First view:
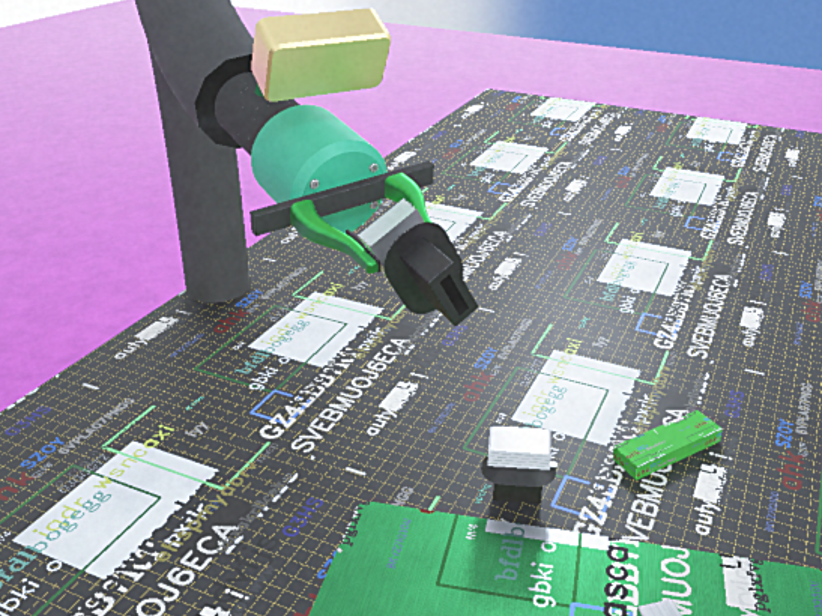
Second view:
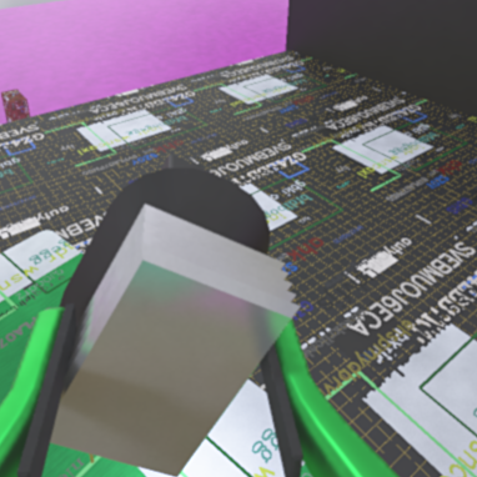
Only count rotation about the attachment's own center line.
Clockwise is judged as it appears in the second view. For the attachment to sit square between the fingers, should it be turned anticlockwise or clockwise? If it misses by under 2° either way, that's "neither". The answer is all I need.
Anticlockwise

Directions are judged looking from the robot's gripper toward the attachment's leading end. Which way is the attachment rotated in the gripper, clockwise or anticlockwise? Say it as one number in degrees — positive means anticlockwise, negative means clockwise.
-27

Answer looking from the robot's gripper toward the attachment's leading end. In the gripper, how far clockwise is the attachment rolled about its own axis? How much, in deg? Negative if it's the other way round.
27

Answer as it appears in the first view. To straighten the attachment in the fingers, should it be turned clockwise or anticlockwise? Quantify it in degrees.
27° clockwise
